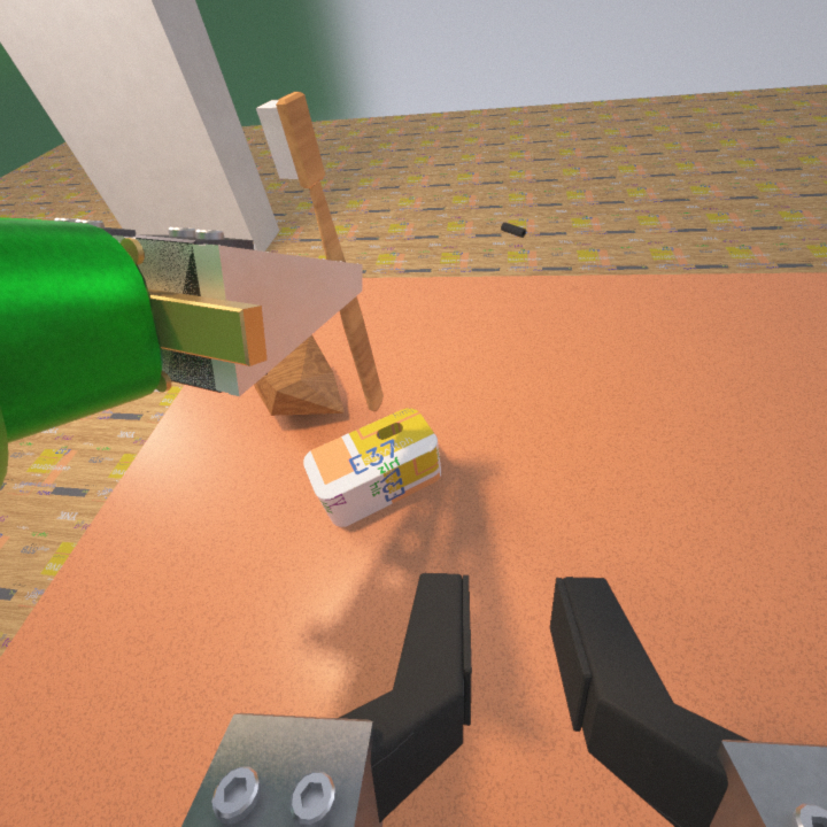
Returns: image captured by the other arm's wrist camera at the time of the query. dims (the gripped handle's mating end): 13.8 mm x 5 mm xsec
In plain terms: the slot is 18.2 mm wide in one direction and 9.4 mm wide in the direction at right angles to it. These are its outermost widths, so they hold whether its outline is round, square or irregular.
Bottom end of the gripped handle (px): (377, 406)
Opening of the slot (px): (389, 431)
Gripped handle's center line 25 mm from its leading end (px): (368, 374)
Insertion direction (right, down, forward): [0.09, 0.63, 0.77]
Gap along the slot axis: 30 mm
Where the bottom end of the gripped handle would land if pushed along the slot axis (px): (385, 438)
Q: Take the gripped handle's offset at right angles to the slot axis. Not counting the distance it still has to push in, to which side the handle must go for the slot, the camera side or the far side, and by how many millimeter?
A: To the far side, 5 mm.
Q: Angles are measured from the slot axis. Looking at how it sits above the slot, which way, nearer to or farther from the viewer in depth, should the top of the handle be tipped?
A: Toward the viewer
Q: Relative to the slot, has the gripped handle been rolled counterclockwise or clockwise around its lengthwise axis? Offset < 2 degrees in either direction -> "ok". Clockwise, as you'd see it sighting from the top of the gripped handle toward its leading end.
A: Counterclockwise
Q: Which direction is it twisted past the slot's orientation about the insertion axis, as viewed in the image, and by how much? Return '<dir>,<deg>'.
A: counterclockwise,41
